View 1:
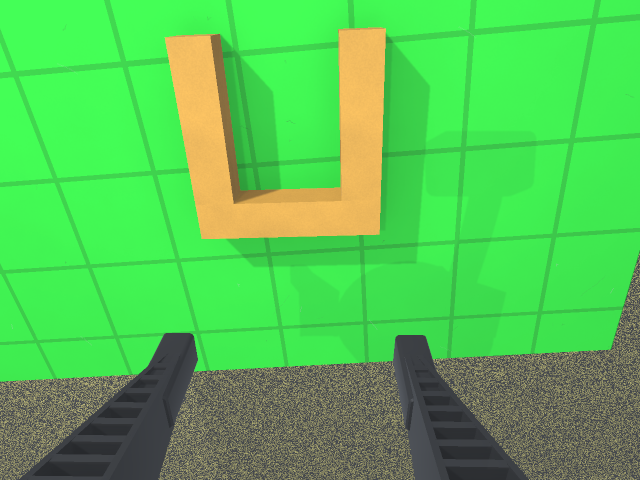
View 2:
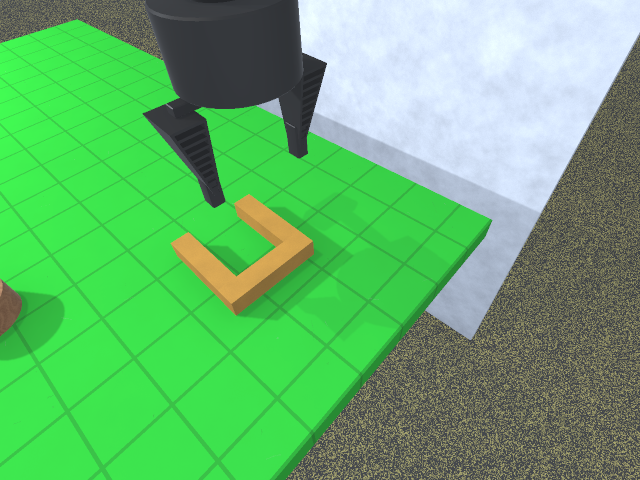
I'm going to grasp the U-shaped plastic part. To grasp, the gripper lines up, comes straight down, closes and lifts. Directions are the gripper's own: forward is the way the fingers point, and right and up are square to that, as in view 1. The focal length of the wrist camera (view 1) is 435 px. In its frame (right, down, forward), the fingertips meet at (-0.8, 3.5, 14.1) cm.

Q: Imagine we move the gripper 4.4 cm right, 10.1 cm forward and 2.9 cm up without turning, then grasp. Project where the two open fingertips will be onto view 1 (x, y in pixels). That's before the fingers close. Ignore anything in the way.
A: (329, 165) and (458, 165)

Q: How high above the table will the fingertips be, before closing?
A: 1.3 cm

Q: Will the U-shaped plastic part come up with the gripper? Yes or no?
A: Yes

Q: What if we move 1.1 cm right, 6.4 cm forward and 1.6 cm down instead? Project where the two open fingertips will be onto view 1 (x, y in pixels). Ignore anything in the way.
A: (261, 280) and (396, 281)

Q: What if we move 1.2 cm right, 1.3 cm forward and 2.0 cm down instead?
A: (244, 365) and (416, 366)
